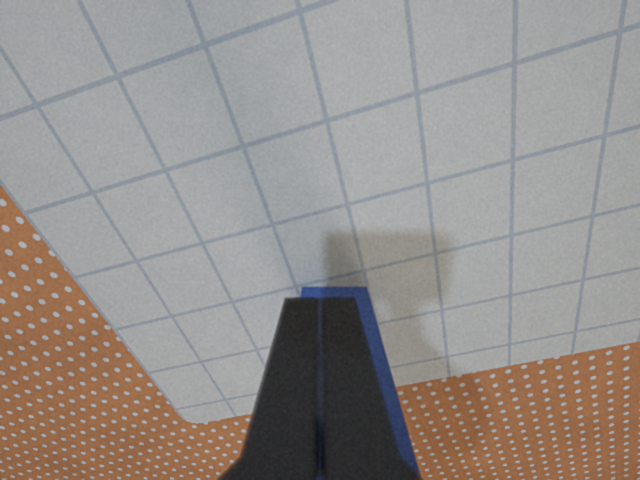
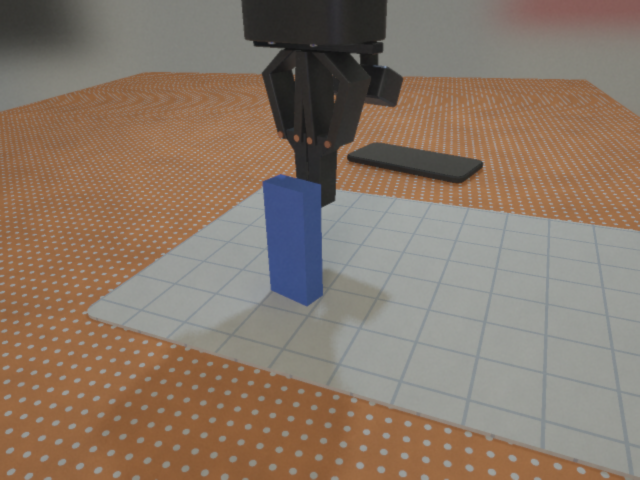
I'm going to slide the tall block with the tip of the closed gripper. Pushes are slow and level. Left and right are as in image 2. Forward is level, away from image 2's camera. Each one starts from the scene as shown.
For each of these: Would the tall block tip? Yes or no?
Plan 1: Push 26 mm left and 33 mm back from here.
Yes
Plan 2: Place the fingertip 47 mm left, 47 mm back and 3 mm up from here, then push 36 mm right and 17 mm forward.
Yes
